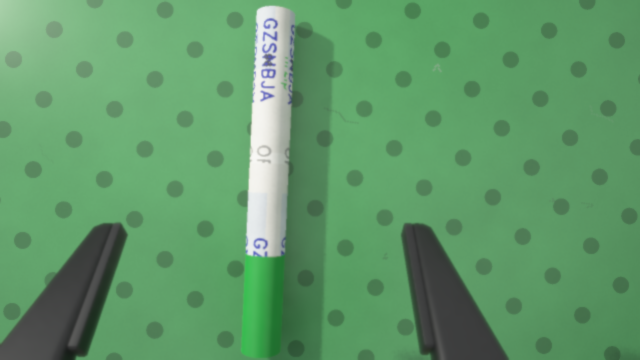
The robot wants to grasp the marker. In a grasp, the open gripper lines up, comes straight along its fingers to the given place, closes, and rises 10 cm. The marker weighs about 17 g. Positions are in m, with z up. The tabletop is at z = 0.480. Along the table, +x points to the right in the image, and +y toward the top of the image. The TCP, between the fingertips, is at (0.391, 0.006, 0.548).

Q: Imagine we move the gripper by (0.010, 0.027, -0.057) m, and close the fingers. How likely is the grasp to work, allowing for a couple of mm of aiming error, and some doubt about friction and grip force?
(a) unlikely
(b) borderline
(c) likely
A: b

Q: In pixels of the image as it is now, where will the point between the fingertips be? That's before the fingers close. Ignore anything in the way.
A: (304, 148)

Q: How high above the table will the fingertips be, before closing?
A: 0.011 m

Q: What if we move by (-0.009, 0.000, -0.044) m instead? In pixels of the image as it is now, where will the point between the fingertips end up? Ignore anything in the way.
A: (253, 216)

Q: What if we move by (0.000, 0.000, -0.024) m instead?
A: (272, 221)

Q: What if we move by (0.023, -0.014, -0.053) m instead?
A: (337, 249)

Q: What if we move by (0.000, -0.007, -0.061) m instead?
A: (280, 230)

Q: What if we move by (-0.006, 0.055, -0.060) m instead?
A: (266, 83)

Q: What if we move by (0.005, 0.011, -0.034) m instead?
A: (290, 188)

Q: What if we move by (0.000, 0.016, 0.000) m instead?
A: (264, 171)
